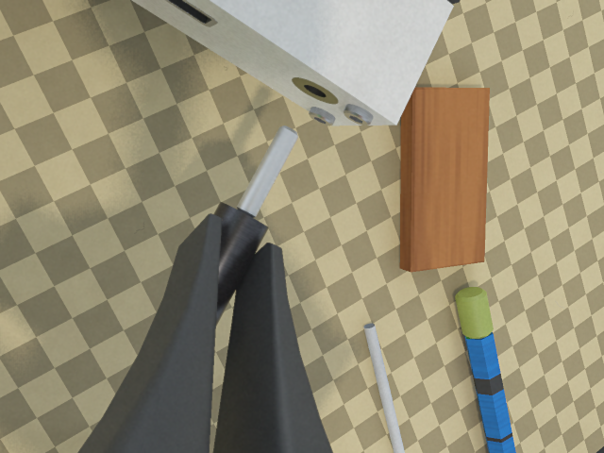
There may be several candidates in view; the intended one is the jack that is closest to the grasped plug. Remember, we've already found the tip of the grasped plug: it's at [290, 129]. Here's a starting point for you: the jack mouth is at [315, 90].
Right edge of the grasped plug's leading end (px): [297, 133]
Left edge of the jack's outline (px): [304, 85]
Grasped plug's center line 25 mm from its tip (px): [226, 248]
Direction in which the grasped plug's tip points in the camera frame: [0.47, -0.88, 0.06]
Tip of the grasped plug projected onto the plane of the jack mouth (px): [313, 83]
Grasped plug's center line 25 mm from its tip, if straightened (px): [231, 250]
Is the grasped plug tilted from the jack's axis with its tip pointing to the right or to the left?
Right
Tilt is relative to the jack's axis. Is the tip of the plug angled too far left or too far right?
Too far right
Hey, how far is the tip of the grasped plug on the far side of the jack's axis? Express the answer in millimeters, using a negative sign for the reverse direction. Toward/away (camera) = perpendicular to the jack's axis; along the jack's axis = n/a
-4.2
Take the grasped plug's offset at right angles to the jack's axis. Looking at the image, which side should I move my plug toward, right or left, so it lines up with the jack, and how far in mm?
Right, 1.0 mm
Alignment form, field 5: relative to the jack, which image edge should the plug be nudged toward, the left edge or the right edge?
Right edge
